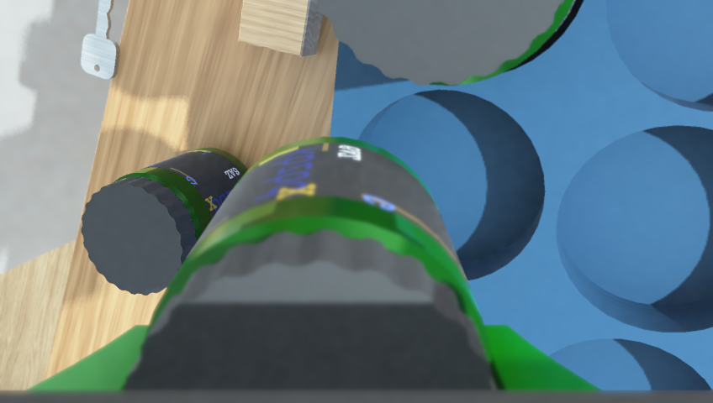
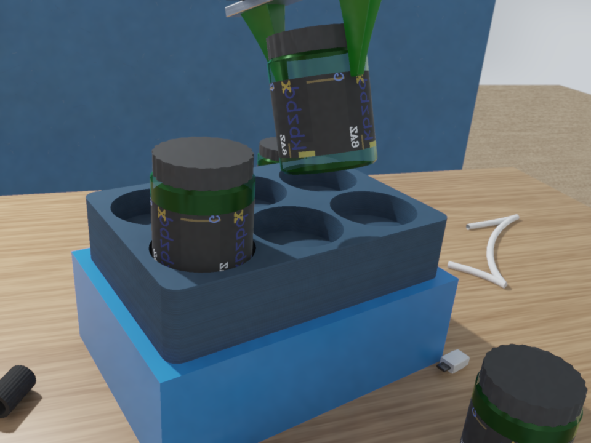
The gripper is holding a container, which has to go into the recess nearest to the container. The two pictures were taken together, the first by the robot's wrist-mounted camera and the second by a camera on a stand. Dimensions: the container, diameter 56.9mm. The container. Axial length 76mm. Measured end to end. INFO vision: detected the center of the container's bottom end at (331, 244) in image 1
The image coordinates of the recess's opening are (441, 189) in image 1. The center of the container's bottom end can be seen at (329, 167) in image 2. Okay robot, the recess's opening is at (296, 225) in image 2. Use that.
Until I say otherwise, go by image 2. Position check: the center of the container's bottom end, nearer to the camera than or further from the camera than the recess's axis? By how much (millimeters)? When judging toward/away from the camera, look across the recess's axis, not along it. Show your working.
Image 2: leading end at (329, 167), recess at (296, 225)
Image 1: leading end at (331, 244), recess at (441, 189)
Let g be the gap along the axis, d the offset away from image 2's camera, and s the offset to the right in image 2
s ≈ 16.9 mm
In image 2 it looks 35.4 mm out along the axis: 0.91 g + 0.42 d - 0.01 s = 35.4
In image 1 it looks -14.0 mm across the axis (right is positive): 0.98 d - 0.19 s = -14.0
Solving: g = 44.2 mm, d = -11.0 mm
Answer: nearer, 11.0 mm

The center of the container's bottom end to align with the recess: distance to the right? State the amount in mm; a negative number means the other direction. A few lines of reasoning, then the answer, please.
Leading end at (329, 167), recess at (296, 225)
Gap along the axis ≈ 44.4 mm
Pushed straight in, it lands at (322, 235)
Its miss has a component of 26.9 px to the right
Scale that way ≈ 1.6 px/mm
Offset = 26.9 / 1.6 = 16.8 mm
Answer: -16.8

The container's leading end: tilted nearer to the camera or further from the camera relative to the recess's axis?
nearer

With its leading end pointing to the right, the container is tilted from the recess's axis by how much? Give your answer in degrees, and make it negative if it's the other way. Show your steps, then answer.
Leading end at (329, 167)
50 mm back along its center line: (319, 80)
If it were straight, that would be at (337, 81)
The difference has a component of 18.4 px to the left
At about 1.78 px/mm, that's 18.4 / 1.78 = 10.3 mm
Its back end leans asin(10.3 / 50) = 12° that way, so its leading end points to the right
Answer: 12
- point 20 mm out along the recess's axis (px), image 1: (427, 208)
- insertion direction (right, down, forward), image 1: [0.31, -0.27, 0.91]
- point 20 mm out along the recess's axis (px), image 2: (298, 196)
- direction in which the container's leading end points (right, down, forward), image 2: [0.13, 0.97, 0.18]
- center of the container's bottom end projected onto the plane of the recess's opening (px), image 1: (379, 198)
